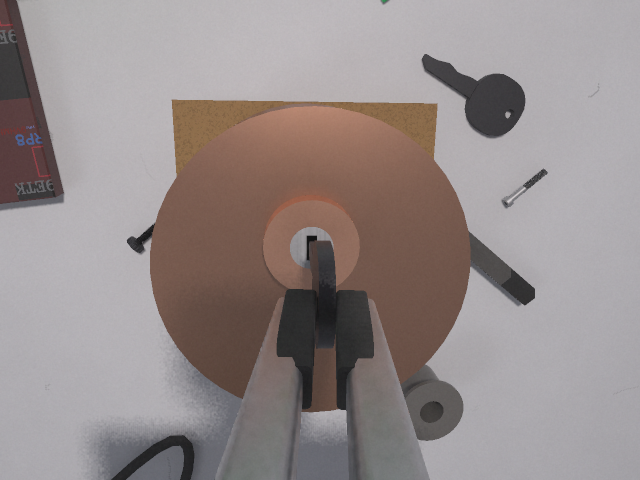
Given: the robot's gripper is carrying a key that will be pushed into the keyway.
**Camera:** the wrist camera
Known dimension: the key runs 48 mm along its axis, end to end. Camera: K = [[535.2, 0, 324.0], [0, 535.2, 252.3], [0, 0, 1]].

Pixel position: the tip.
[313, 250]

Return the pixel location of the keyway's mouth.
[311, 248]

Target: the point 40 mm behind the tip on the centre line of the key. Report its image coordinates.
[324, 299]

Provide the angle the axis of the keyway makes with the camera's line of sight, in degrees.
16 degrees

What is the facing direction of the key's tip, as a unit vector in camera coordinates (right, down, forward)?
[-0.08, -0.27, 0.96]

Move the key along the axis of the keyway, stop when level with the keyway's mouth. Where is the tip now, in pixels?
[312, 247]

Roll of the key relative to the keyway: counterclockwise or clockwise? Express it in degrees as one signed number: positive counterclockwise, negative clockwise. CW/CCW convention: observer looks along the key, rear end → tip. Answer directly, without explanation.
0

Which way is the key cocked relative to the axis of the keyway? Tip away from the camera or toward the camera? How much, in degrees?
0 degrees
